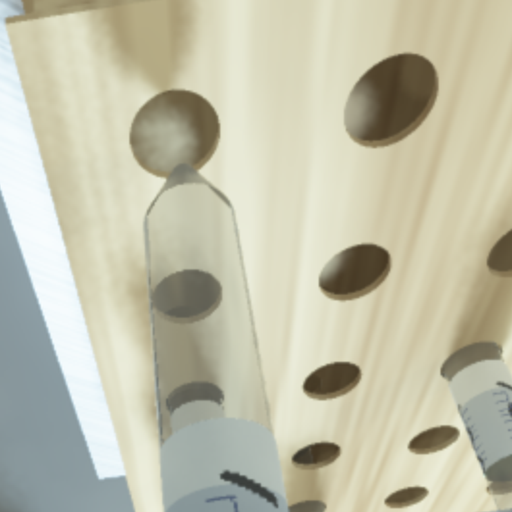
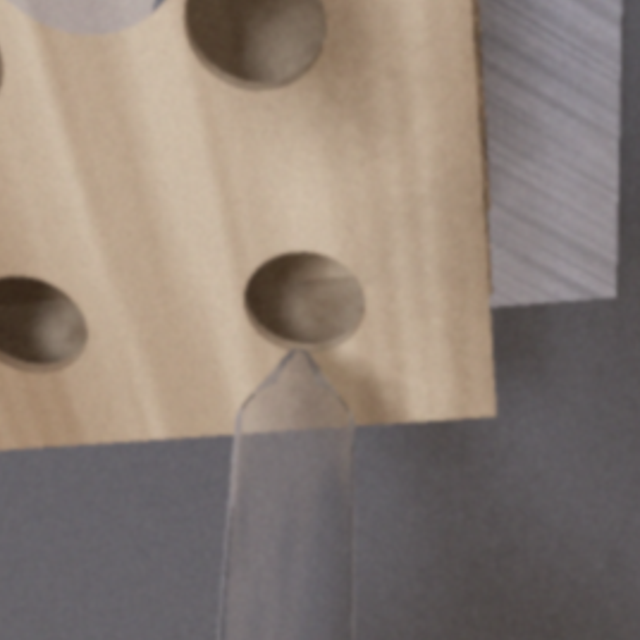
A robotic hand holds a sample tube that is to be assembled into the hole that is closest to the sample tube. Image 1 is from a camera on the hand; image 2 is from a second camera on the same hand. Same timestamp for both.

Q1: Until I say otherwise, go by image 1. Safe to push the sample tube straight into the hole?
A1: No. Tilt the sample tube's tail end 2° right, pivoting on its tip. Then slide it straight in.
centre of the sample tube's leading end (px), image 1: (182, 173)
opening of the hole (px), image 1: (174, 136)
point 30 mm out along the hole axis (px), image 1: (199, 267)
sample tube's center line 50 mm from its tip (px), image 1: (216, 446)
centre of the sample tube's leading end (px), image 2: (298, 360)
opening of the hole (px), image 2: (304, 303)
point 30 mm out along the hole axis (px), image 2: (286, 476)
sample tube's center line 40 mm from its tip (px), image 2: (286, 620)
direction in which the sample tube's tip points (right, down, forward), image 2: [0.02, -0.78, 0.63]
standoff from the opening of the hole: 10 mm
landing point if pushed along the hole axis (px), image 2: (303, 307)
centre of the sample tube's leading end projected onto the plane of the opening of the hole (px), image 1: (175, 133)
